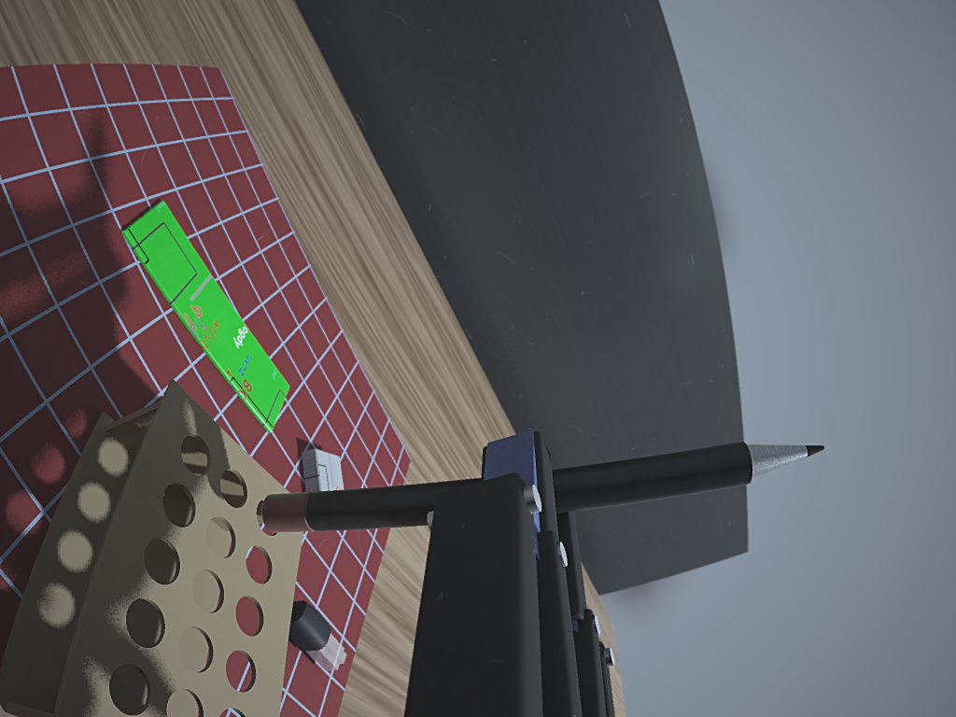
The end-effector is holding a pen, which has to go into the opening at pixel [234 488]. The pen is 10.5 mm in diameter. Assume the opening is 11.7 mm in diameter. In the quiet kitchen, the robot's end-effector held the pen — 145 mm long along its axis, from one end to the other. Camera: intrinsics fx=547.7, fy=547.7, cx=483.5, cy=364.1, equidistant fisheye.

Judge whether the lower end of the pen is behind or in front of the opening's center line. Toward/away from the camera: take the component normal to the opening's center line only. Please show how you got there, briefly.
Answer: Leading end at (269, 513), opening at (234, 488)
Gap along the axis ≈ 13.3 mm
Pushed straight in, it lands at (235, 521)
Its miss has a component of 7.7 px toward the viewer
Scale that way ≈ 2.23 px/mm
Offset = 7.7 / 2.23 = 3.5 mm
Answer: in front
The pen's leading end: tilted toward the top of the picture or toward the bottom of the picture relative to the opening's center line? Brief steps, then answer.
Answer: Leading end at (269, 513)
50 mm back along its center line: (446, 502)
If it were straight, that would be at (434, 471)
The difference has a component of 34.8 px toward the bottom of the picture
At about 4.16 px/mm, that's 34.8 / 4.16 = 8.4 mm
Its rear end leans asin(8.4 / 50) = 10° that way, so its leading end points toward the top of the picture
Answer: up
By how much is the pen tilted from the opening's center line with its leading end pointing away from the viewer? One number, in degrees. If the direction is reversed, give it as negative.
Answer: -6
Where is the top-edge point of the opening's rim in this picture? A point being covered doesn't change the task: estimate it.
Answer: (229, 469)
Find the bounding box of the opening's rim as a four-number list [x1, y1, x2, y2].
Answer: [220, 468, 247, 508]
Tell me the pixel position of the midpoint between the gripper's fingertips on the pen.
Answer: (531, 482)
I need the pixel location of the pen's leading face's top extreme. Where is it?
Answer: (267, 498)
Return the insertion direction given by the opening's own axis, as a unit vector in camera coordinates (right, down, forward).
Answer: [-0.93, 0.31, 0.22]
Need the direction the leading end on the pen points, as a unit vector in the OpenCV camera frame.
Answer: [-0.98, 0.14, 0.14]
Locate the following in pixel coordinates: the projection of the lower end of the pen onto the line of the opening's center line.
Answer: (267, 479)
